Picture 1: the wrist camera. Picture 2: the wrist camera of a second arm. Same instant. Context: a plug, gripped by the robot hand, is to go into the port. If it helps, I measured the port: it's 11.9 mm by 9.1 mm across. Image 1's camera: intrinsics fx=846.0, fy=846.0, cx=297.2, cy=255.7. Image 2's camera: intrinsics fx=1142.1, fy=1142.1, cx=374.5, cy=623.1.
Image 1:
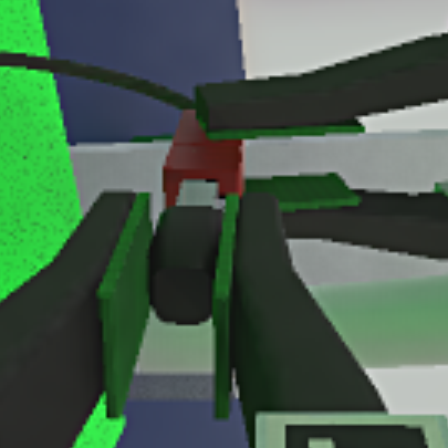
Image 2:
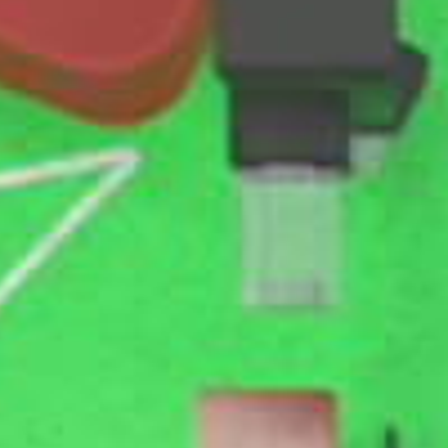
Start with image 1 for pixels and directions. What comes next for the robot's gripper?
Move the plug 3 mm farther from the camera. Then guide it straight in.
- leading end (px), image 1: (200,209)
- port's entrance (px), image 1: (201,206)
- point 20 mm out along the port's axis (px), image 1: (192,247)
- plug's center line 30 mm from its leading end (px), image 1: (186,279)
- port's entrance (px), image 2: (269,389)
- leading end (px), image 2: (292,311)
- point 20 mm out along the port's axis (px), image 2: (266,210)
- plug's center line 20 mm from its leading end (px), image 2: (290,127)
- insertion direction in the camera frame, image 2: [0.00, 0.98, 0.18]
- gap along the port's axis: 9 mm
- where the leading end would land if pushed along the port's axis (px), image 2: (293,389)
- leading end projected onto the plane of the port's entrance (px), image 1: (203,193)
